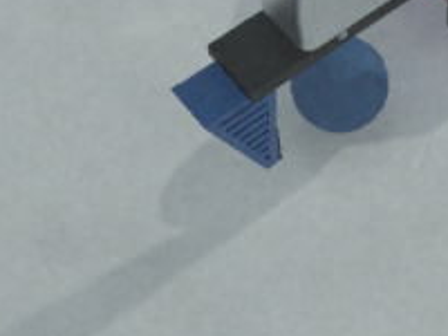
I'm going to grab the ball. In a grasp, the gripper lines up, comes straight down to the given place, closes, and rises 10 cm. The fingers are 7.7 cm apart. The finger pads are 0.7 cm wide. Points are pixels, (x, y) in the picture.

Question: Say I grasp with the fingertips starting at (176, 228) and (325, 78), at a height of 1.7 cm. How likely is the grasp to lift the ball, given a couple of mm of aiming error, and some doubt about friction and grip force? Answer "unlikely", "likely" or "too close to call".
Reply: unlikely
